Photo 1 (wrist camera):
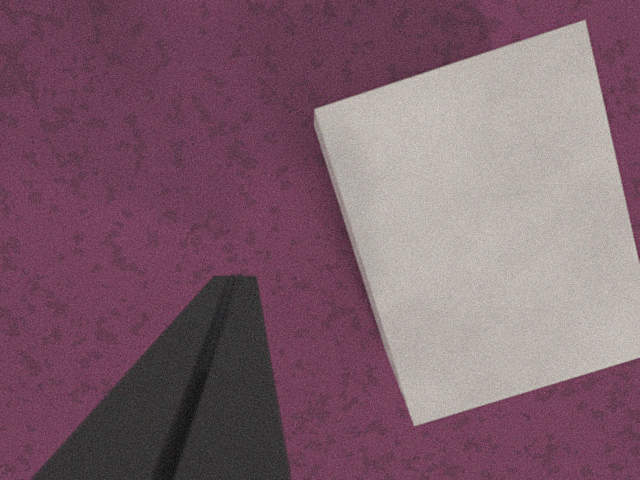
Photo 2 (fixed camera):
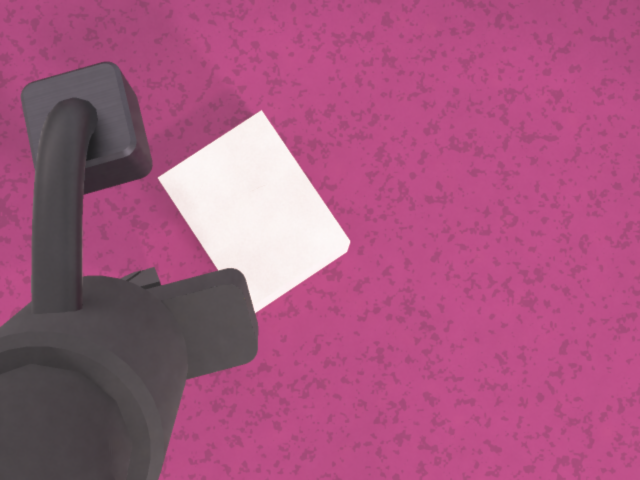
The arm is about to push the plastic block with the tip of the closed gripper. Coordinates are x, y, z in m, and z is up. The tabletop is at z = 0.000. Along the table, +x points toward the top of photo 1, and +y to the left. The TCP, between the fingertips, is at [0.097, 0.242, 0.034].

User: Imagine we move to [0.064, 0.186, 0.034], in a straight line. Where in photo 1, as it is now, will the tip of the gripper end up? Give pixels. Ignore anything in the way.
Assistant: [450, 416]

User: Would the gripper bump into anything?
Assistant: Yes
